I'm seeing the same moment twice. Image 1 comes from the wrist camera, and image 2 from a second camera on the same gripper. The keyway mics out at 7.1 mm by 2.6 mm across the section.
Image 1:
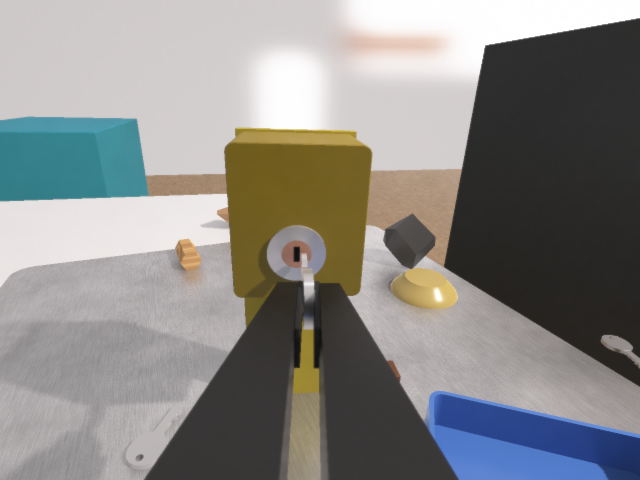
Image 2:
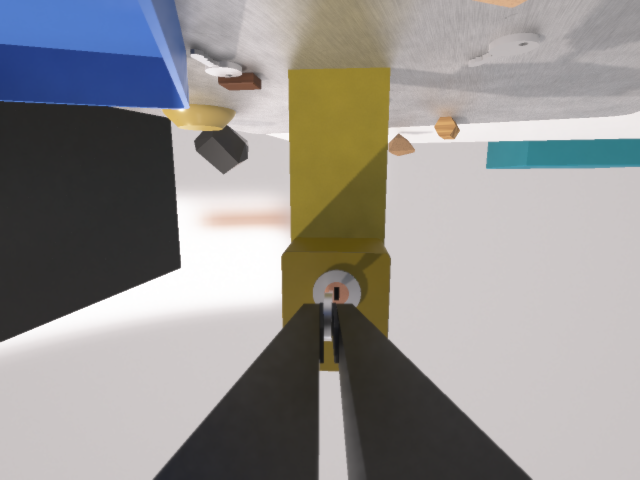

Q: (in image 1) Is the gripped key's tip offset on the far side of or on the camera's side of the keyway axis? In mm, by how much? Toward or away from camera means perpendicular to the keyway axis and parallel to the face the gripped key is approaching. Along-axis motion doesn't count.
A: far side, 0.3 mm
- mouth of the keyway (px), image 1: (296, 254)

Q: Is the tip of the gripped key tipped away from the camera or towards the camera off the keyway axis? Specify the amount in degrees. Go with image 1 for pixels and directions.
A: towards, 2 degrees

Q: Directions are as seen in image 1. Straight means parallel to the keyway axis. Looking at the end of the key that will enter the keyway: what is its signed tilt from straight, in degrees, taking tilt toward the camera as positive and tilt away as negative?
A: 2°
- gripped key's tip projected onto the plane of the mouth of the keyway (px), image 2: (331, 293)
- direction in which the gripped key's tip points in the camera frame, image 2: [0.07, -0.14, 0.99]
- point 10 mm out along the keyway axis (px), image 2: (336, 300)
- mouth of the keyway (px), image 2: (336, 293)
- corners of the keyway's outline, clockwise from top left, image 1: (293, 246), (299, 246), (299, 262), (293, 262)
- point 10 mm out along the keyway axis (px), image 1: (297, 265)
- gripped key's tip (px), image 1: (303, 256)
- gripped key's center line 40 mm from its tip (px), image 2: (327, 325)
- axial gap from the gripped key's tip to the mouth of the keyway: 2.4 mm
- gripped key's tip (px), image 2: (331, 295)
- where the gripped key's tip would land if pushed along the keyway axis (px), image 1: (303, 254)
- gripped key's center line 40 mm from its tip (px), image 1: (309, 315)
